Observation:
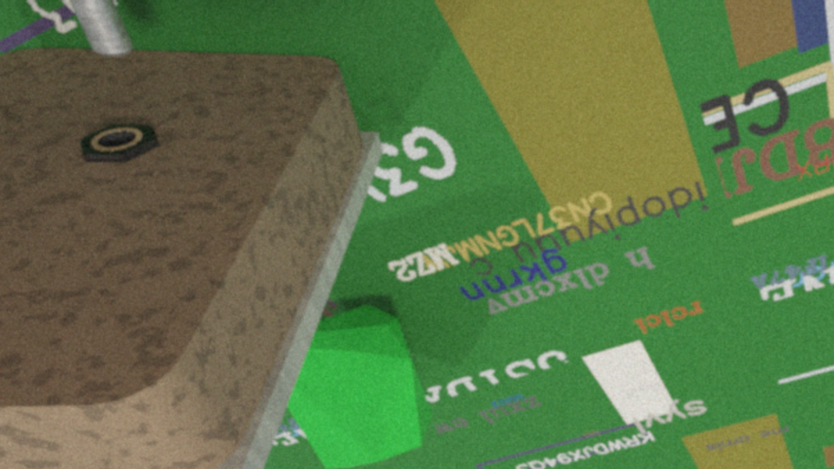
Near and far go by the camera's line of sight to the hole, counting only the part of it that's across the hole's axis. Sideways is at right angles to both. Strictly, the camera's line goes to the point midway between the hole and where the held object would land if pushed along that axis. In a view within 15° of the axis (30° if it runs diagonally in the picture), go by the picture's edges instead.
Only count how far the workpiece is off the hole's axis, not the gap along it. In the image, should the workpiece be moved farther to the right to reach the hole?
No
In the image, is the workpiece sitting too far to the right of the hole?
Yes
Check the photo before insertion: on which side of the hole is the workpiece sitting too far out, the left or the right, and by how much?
The right, 7 mm
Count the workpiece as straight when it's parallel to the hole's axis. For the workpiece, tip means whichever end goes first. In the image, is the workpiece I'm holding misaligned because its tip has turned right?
No
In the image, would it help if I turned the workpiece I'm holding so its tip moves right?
Yes
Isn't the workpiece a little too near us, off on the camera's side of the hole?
No
